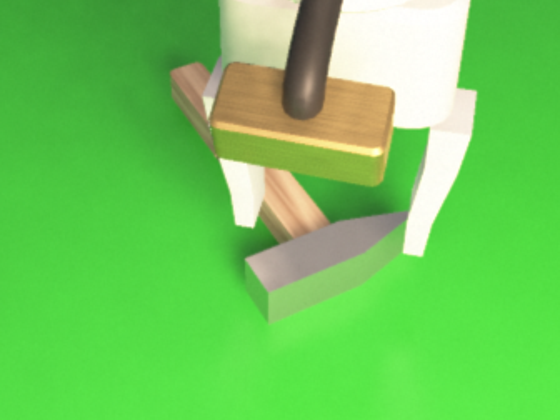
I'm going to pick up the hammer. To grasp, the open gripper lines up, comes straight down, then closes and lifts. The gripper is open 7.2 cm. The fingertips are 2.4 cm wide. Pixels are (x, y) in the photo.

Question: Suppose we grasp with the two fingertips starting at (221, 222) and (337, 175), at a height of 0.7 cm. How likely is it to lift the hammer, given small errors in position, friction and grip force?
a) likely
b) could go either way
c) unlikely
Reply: a
